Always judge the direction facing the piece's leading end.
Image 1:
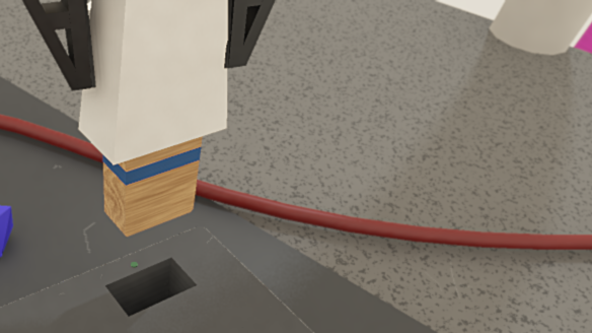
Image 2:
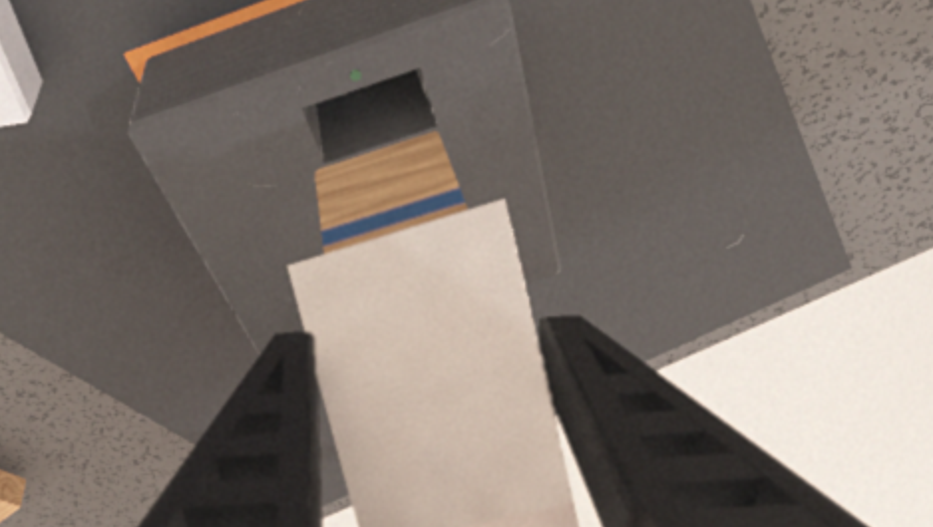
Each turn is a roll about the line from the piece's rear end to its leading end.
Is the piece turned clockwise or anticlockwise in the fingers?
clockwise
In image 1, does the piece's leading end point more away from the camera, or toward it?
away
